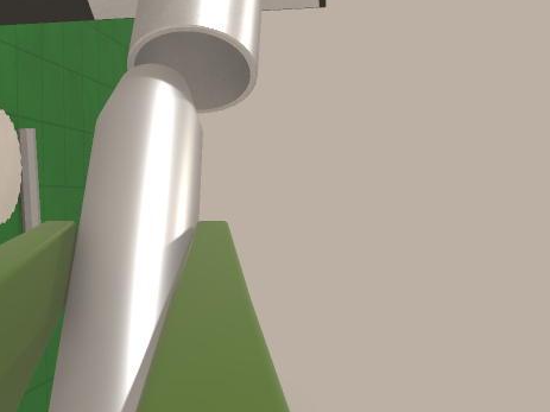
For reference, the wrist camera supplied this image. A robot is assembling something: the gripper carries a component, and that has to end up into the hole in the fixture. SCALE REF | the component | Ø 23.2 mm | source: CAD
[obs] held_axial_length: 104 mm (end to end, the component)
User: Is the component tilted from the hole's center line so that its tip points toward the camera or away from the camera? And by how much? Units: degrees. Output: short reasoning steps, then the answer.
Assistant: If it were straight, the component would be seen about 50° from end-on
It's seen about 43° from end-on
Its tail end leans 50 - 43 = 7° toward the camera, so its tip points away from the camera
Answer: away, 7°
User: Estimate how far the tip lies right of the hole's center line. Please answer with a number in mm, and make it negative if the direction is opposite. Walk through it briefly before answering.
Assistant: Tip at [153, 89], hole at [192, 72]
Gap along the axis ≈ 3.5 mm
Pushed straight in, it lands at [155, 78]
Its miss has a component of 35.4 px left
Scale that way ≈ 4.41 px/mm
Offset = 35.4 / 4.41 = 8.0 mm
Answer: -8.0
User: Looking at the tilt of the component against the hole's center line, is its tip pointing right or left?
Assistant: left
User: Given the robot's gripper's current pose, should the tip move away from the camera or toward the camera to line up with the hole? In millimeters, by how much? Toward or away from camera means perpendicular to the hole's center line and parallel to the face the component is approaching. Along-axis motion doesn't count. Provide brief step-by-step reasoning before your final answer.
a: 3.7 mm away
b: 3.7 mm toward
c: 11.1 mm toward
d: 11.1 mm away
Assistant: Tip at [153, 89], hole at [192, 72]
Gap along the axis ≈ 3.5 mm
Pushed straight in, it lands at [155, 78]
Its miss has a component of 10.8 px away from the camera
Scale that way ≈ 2.91 px/mm
Offset = 10.8 / 2.91 = 3.7 mm
Answer: b
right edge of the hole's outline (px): [249, 81]
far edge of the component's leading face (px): [151, 114]
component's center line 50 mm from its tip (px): [135, 269]
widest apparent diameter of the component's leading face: 69 px
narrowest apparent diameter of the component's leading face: 51 px
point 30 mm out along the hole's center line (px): [178, 180]
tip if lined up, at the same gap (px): [190, 84]
